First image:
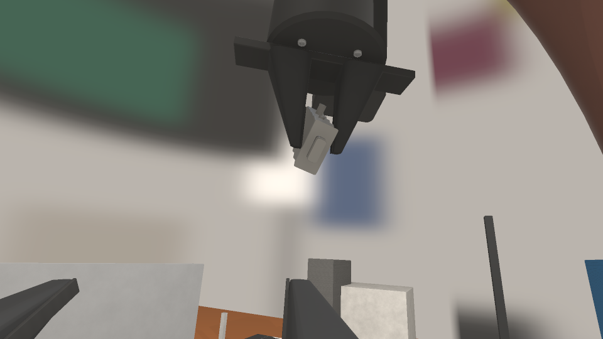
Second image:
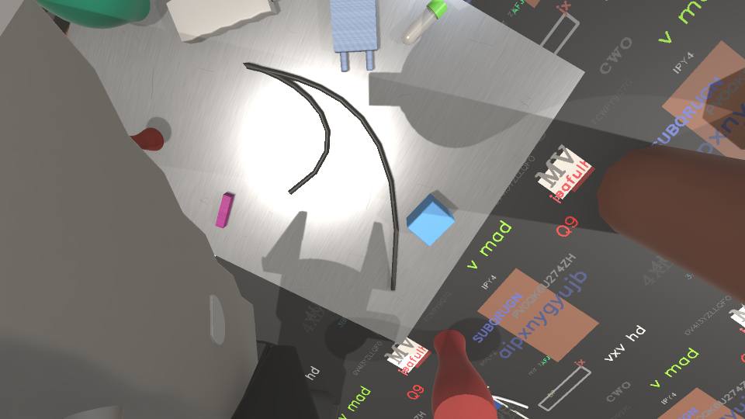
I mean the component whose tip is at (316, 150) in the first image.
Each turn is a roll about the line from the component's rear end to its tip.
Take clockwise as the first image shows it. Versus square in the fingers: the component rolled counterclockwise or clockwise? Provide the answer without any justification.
clockwise
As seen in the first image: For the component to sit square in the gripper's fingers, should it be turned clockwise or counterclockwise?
counterclockwise
